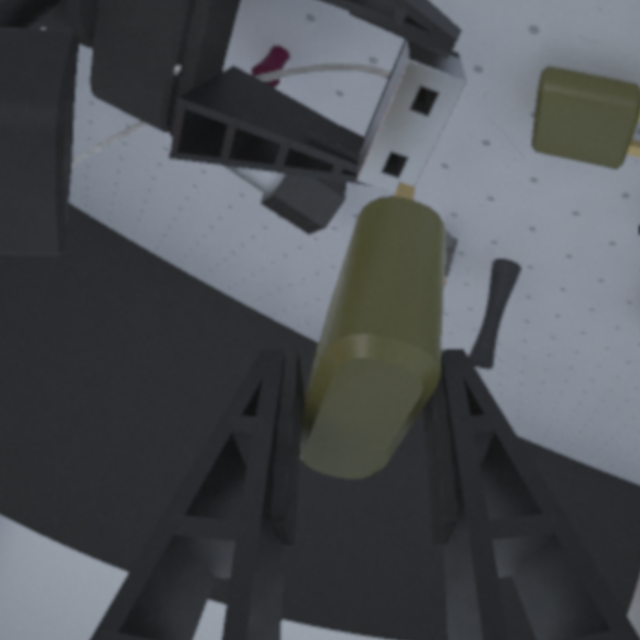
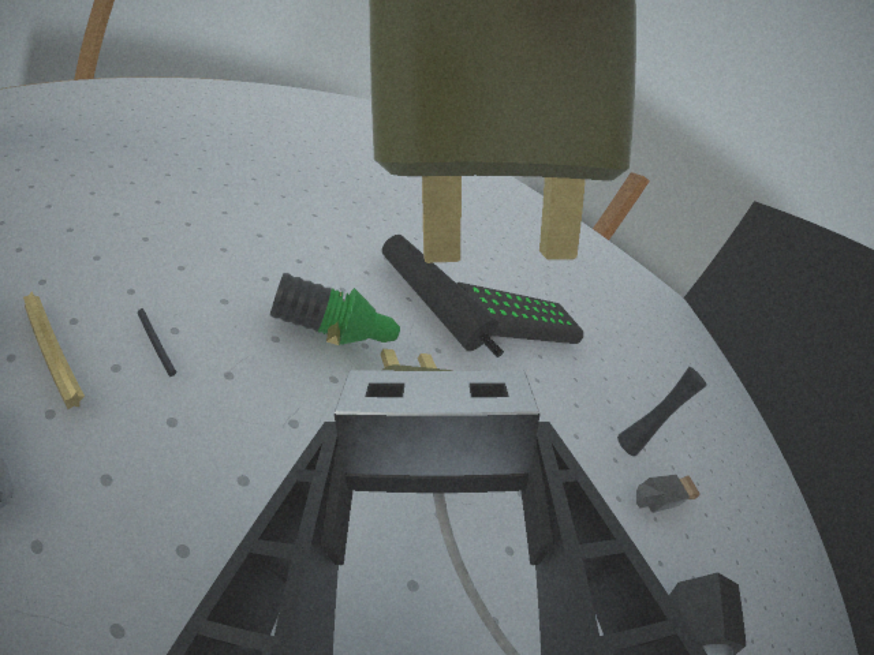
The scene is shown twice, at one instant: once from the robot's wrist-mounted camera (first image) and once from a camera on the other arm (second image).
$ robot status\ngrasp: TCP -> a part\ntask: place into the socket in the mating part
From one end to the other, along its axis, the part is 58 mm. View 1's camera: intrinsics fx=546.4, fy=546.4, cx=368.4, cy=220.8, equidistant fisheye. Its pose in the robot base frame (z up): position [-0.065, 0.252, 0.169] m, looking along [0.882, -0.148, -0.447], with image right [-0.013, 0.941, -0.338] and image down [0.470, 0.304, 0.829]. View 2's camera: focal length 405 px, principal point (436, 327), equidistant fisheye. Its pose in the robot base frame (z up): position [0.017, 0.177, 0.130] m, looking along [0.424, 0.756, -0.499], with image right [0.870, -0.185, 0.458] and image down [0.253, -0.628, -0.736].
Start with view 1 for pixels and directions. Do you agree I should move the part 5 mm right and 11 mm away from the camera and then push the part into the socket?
Not yet. That move goes the wrong way. Tilt the part's tail end 5° right and 3° away from the camera, pivoting on its tip. Twist it 5° clockwise, as seen from its tail end. Shift the part 5 mm right and 11 mm towards the camera. Then slide it straight in.

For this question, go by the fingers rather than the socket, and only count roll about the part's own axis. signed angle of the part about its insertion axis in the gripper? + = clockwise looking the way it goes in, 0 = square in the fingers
+15°

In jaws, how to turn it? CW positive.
-15°
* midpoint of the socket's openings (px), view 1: (409, 134)
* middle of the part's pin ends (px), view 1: (390, 229)
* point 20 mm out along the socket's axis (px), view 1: (410, 172)
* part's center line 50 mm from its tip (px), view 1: (362, 392)
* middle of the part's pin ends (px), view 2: (501, 257)
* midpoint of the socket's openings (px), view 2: (436, 390)
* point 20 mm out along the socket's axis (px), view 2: (436, 301)
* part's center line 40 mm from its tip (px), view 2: (507, 33)
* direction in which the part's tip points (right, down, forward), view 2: [0.01, 0.87, 0.50]
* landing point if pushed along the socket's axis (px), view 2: (492, 391)
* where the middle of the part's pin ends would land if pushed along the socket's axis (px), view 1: (391, 166)
